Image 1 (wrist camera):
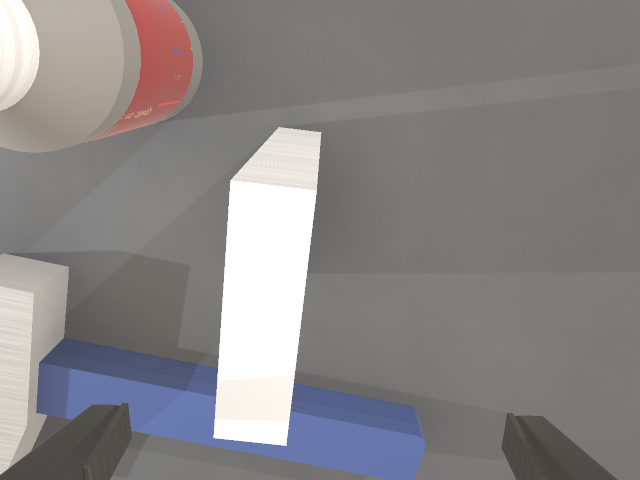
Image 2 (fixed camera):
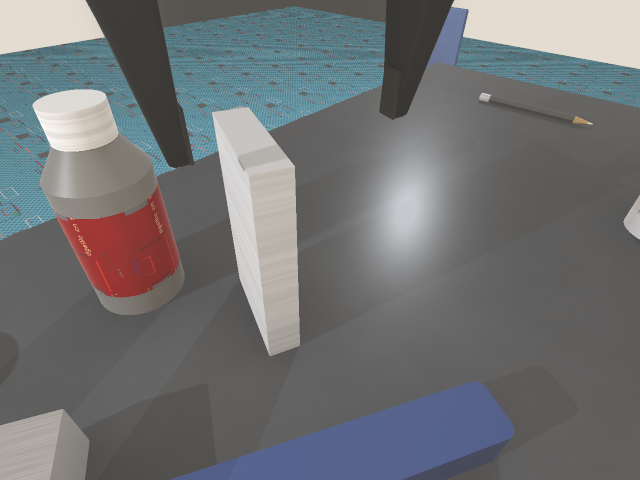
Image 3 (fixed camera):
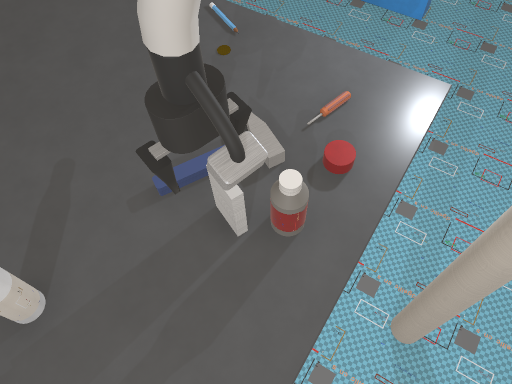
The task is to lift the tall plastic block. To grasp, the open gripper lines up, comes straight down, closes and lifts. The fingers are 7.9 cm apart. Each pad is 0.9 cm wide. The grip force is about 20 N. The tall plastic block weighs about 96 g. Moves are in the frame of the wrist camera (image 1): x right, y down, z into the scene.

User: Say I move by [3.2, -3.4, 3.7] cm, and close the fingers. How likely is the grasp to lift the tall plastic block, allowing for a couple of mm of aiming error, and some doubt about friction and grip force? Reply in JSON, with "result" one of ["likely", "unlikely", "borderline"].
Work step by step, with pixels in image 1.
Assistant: Open fingertips: [291, 253] and [570, 260]
Their height above the table: 6.6 cm
Way in: a finger hits the tall plastic block at [278, 297].
Answer: {"result": "unlikely"}

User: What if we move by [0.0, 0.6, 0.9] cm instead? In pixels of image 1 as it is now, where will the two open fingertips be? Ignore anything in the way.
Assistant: [145, 432] and [488, 441]
